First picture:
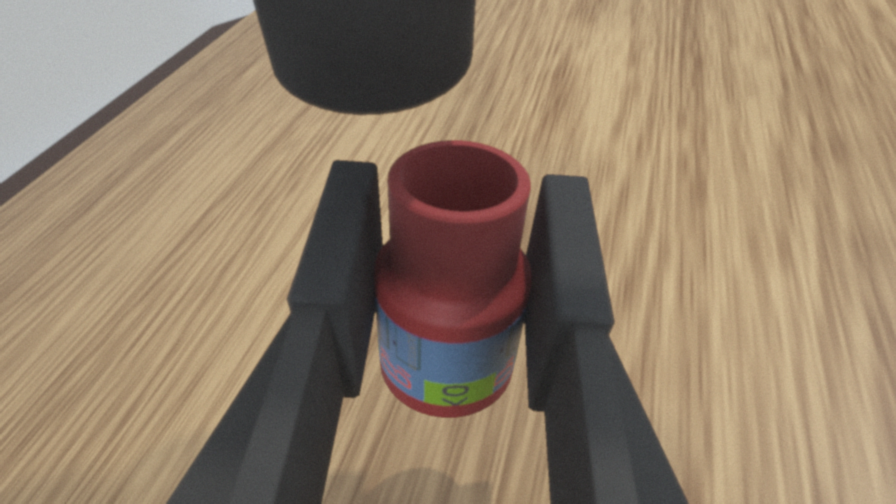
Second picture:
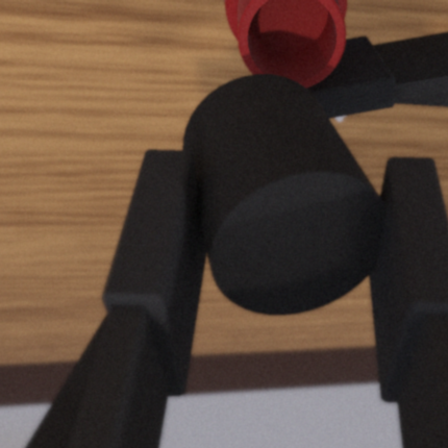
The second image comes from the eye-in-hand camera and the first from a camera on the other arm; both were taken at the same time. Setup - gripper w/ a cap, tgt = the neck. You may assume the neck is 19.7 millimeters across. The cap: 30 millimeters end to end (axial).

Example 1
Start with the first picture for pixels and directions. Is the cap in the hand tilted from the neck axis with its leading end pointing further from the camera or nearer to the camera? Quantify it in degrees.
further, 11°
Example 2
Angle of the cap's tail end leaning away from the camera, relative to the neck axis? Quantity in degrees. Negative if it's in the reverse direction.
-11
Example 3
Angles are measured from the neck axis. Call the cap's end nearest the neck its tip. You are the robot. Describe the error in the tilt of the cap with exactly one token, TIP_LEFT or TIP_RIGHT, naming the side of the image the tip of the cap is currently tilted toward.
TIP_RIGHT
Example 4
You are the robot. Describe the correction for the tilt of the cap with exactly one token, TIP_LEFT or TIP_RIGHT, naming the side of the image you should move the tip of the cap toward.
TIP_LEFT
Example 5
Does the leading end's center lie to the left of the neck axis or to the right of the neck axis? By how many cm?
left, 1.17 cm
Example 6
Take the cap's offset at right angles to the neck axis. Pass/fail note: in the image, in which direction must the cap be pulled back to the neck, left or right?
Right
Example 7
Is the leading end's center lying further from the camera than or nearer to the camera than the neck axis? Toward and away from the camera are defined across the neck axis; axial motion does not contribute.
further
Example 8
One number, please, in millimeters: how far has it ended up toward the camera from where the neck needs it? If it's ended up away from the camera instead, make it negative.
-9.8 mm
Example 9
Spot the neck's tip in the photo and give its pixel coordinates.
(459, 175)
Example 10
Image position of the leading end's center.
(373, 52)
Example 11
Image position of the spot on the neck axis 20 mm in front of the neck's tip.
(469, 25)
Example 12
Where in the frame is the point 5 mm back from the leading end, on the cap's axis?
(369, 16)
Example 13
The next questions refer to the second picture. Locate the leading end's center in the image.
(256, 144)
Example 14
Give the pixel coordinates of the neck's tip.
(292, 40)
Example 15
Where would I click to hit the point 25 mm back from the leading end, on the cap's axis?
(293, 230)
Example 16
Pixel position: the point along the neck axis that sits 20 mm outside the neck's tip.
(301, 91)
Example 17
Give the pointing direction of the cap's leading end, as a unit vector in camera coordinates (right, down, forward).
[-0.26, -0.66, 0.71]
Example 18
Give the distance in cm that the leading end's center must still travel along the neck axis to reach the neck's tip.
1.28 cm
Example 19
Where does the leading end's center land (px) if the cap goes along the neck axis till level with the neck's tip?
(255, 109)
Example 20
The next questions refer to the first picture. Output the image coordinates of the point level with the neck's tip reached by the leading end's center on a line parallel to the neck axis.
(377, 137)
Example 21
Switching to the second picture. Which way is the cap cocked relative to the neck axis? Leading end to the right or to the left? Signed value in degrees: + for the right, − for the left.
-11
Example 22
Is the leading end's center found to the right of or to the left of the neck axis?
left
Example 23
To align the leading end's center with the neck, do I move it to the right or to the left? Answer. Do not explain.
right
